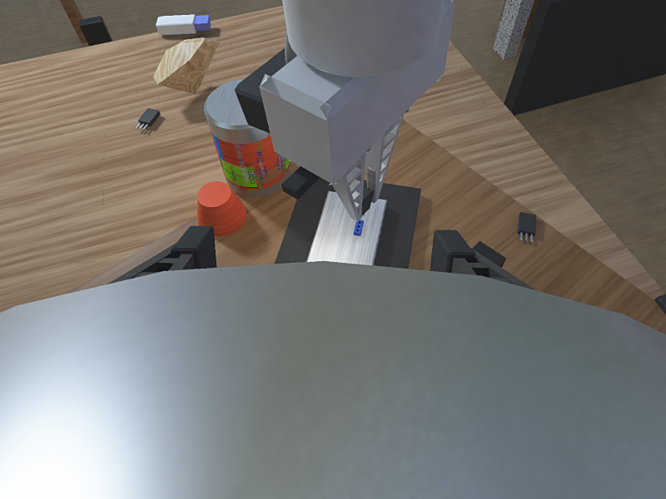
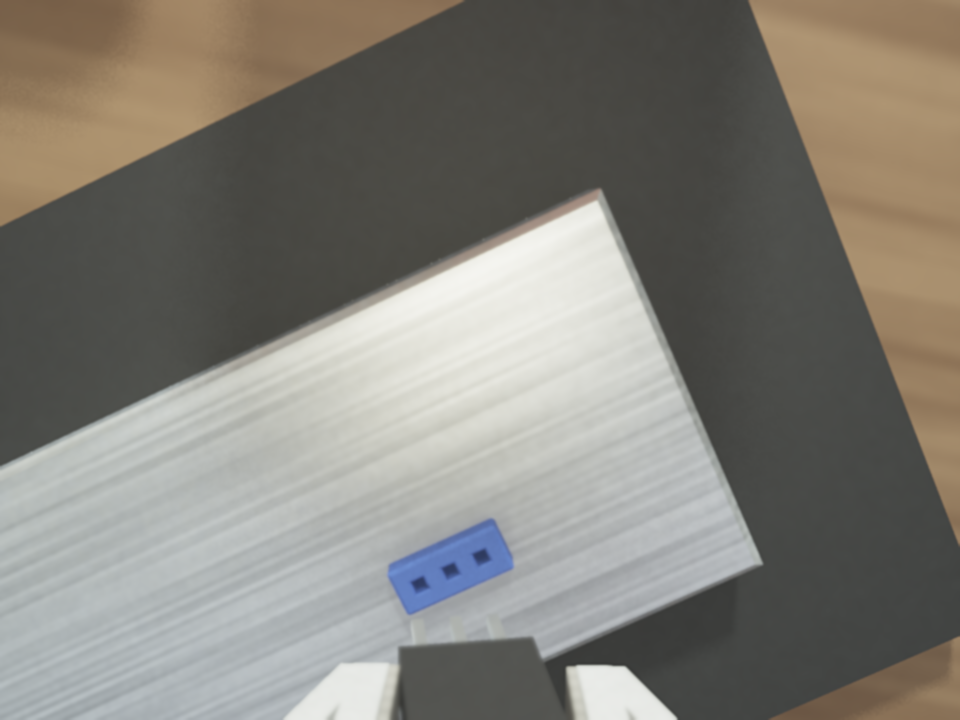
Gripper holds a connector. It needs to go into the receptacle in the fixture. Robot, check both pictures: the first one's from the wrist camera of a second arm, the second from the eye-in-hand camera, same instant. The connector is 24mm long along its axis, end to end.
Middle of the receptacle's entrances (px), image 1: (358, 226)
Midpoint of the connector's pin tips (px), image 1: (360, 218)
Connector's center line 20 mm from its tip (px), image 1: (365, 198)
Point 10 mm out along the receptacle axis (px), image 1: (358, 217)
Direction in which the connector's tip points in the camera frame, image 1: [-0.11, 0.61, 0.79]
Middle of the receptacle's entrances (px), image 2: (450, 572)
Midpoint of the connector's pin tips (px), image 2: (455, 621)
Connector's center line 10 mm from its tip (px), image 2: (471, 685)
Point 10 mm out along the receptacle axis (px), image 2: (450, 617)
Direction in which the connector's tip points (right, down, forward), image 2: [-0.16, -0.24, 0.96]
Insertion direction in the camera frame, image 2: [-0.03, -0.17, 0.98]
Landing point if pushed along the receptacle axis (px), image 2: (455, 580)
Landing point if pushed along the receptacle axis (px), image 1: (360, 226)

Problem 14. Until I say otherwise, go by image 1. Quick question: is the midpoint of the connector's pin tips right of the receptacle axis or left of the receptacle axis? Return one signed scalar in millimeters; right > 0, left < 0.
1.0

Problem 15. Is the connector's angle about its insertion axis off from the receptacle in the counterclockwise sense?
No.

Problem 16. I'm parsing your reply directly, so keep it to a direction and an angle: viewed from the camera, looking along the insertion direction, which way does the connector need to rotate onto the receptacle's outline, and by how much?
counterclockwise 25°

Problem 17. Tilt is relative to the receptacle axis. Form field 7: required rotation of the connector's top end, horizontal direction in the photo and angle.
Left, 7°

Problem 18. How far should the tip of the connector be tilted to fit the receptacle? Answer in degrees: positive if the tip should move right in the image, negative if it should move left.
+7°

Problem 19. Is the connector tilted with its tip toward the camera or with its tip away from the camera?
It's tilted 4° with its tip toward the camera.

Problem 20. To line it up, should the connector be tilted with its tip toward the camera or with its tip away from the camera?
Tilt it 4° with its tip away from the camera.

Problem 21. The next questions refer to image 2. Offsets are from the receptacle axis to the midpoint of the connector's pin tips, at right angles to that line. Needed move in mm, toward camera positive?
0.9 mm

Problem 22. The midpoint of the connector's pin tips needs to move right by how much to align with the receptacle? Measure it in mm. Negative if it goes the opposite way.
-0.4

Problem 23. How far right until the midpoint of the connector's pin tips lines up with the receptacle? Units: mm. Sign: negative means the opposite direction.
-0.4
